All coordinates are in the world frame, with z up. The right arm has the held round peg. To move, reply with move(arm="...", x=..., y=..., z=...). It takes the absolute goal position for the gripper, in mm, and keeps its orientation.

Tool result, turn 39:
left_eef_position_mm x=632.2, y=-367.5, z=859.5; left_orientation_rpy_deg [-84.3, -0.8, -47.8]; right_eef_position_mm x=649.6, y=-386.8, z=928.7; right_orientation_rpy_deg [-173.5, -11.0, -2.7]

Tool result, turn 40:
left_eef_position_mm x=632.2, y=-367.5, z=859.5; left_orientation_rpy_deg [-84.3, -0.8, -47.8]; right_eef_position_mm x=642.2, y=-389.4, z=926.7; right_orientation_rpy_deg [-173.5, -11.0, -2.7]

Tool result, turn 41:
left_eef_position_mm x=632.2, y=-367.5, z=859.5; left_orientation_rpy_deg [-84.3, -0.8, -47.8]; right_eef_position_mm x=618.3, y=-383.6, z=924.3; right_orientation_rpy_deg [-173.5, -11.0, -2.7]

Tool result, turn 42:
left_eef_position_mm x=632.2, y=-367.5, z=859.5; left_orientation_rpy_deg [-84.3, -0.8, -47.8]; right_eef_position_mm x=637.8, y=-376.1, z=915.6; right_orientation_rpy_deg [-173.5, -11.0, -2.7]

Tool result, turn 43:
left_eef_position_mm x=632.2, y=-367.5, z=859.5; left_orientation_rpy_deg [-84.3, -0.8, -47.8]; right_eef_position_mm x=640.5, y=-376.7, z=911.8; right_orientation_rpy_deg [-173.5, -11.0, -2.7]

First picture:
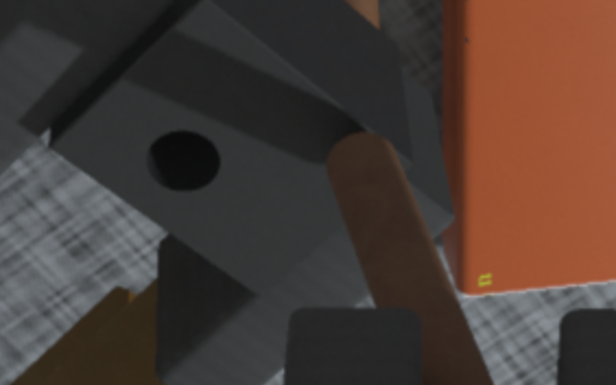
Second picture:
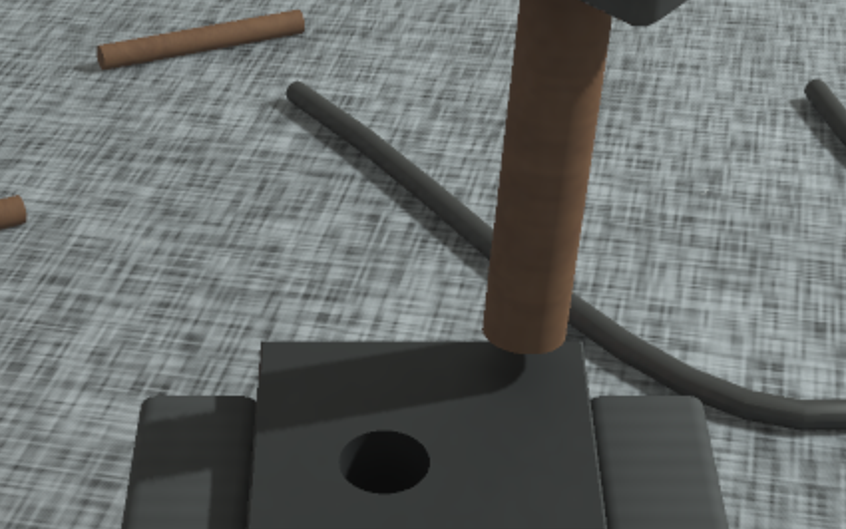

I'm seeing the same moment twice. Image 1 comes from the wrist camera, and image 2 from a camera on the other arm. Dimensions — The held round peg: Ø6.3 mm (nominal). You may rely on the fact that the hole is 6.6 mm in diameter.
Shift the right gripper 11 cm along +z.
move(arm="right", x=640.5, y=-376.7, z=1021.8)
